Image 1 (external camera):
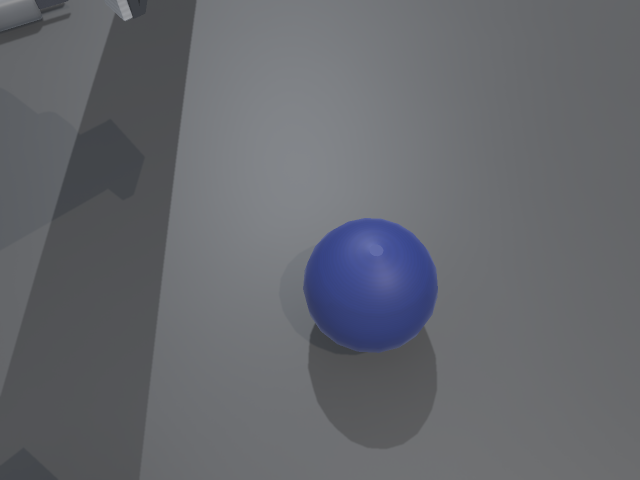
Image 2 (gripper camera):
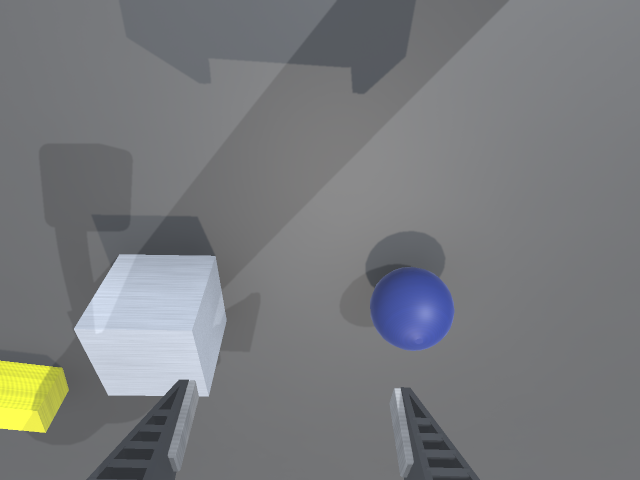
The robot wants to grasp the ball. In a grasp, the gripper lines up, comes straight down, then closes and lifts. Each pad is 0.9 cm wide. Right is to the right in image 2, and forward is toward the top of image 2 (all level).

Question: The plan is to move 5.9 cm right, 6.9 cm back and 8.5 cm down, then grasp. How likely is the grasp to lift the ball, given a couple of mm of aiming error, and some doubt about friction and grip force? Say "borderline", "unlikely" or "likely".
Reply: borderline

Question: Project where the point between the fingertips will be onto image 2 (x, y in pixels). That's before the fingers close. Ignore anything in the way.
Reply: (409, 326)

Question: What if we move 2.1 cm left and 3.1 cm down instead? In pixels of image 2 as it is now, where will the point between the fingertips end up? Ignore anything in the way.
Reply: (241, 315)
